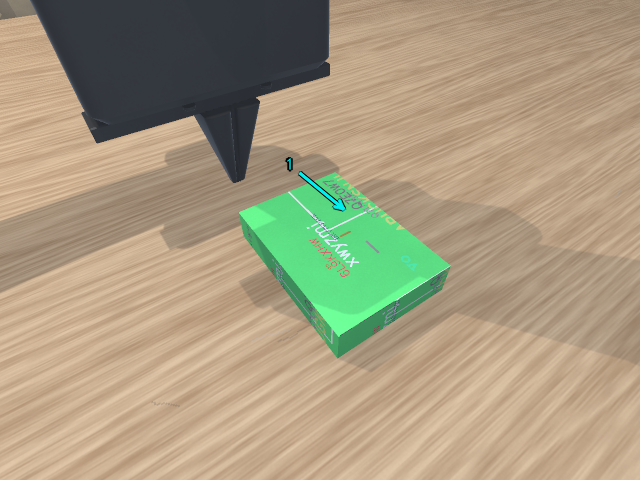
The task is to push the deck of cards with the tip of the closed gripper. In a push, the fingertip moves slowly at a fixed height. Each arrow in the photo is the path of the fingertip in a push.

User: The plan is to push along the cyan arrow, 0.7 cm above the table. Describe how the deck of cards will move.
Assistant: It slides, and turns clockwise by about 10° (seen from above).

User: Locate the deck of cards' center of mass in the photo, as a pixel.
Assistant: (336, 249)
